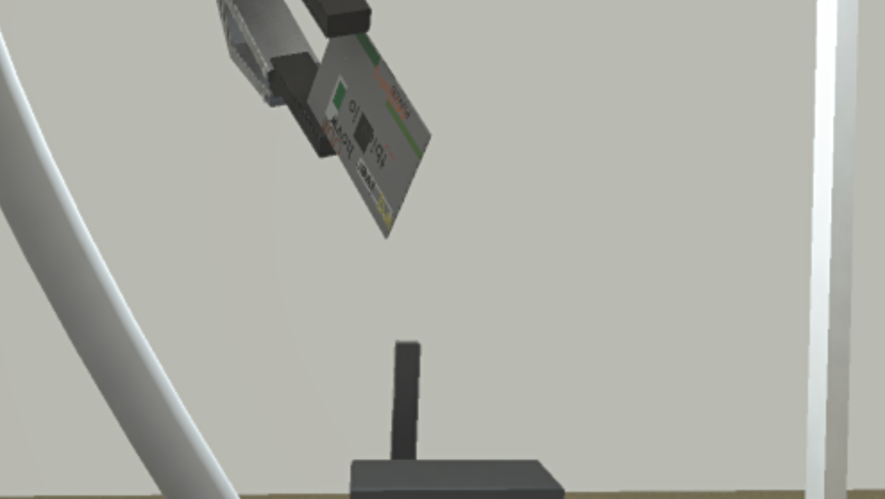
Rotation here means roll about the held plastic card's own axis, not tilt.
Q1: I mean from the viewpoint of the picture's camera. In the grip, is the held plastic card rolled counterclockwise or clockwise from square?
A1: Clockwise
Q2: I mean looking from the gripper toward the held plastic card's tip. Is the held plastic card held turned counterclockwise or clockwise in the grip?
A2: Counterclockwise
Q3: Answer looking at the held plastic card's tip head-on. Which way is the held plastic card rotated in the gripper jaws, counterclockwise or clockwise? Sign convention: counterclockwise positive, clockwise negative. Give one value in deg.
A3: -14
